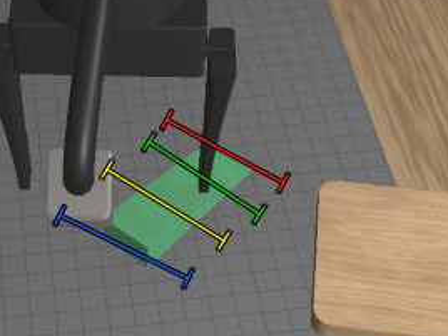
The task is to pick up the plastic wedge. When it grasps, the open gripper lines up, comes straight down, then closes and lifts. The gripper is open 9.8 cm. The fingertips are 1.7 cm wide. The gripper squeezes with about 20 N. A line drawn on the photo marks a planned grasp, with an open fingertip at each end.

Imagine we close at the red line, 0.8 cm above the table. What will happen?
The fingers miss it, and close on air.
